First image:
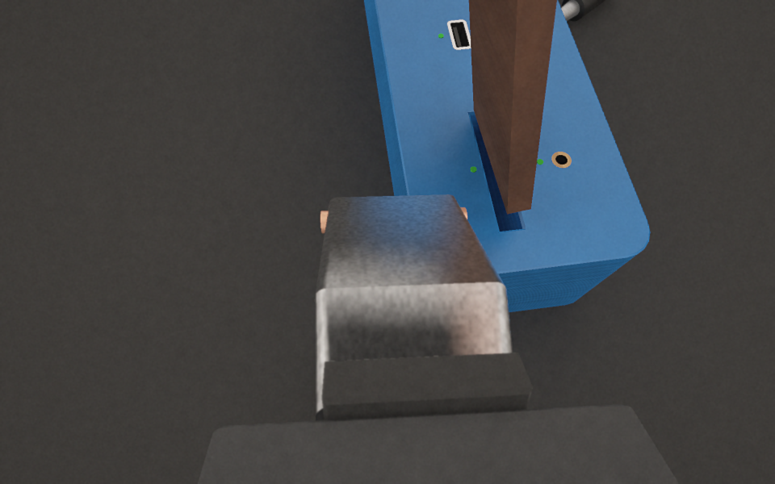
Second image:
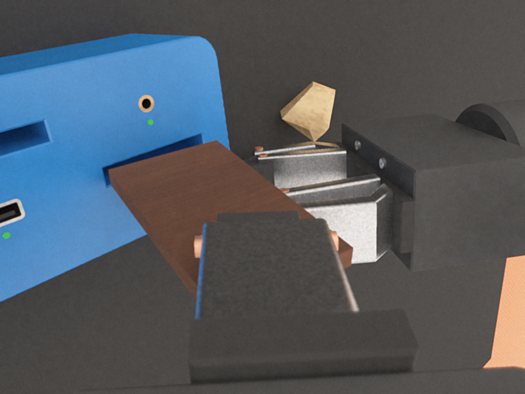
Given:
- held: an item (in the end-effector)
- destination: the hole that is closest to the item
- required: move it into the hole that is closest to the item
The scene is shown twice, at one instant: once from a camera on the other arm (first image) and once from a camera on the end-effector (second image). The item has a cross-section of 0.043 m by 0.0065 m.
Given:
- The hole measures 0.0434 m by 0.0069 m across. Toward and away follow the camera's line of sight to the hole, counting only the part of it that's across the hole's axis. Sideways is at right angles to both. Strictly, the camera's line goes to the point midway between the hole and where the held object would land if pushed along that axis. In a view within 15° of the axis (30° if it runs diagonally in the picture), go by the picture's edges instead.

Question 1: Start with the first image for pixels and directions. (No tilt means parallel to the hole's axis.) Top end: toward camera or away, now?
away
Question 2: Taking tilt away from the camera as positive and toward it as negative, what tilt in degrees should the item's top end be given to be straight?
-3°
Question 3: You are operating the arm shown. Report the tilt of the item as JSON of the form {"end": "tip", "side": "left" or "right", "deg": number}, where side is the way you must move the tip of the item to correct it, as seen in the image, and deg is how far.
{"end": "tip", "side": "left", "deg": 13}
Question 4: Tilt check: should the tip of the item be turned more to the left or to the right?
left
